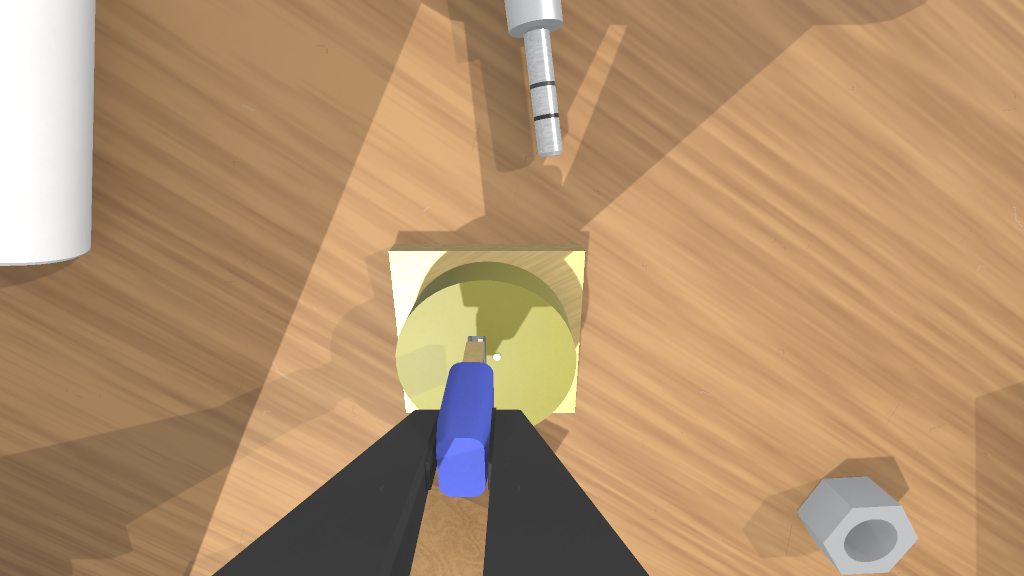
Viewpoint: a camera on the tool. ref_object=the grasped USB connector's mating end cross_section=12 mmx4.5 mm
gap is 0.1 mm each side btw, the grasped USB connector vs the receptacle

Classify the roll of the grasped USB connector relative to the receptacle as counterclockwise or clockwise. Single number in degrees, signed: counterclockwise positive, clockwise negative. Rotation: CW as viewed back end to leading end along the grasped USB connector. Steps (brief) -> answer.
Across its leading end, its midline runs from x=467, y=362 to x=485, y=362
Matched to the receptacle, that would run from x=467, y=362 to x=485, y=362
So it's rolled about 0°
So: 0
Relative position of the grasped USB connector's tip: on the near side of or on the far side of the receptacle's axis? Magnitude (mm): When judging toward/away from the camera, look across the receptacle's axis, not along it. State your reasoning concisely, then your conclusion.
Leading end at x=476, y=362, receptacle at x=477, y=356
Gap along the axis ≈ 7.2 mm
Pushed straight in, it lands at x=478, y=347
Its miss has a component of 8.7 px to the near side
Scale that way ≈ 3.3 px/mm
Offset = 8.7 / 3.3 = 2.6 mm
So: 2.6 mm to the near side
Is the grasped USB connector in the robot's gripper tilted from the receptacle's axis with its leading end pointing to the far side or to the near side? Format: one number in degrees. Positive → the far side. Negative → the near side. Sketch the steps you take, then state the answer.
Leading end at x=476, y=362
30 mm back along its center line: x=464, y=447
If it were straight, that would be at x=464, y=447
The difference has a component of 0.0 px to the near side
At about 4.27 px/mm, that's 0.0 / 4.27 = 0.0 mm
Its back end leans asin(0.0 / 30) = 0° that way
So: 0
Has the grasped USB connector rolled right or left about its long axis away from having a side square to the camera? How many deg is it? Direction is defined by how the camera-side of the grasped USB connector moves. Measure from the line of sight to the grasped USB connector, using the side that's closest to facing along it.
9° left
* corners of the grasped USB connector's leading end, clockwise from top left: x=466, y=341, x=484, y=341, x=485, y=382, x=468, y=382
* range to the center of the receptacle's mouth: 11.9 cm
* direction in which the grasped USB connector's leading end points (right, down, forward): [0.00, -0.37, 0.93]
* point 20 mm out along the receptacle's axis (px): x=470, y=402
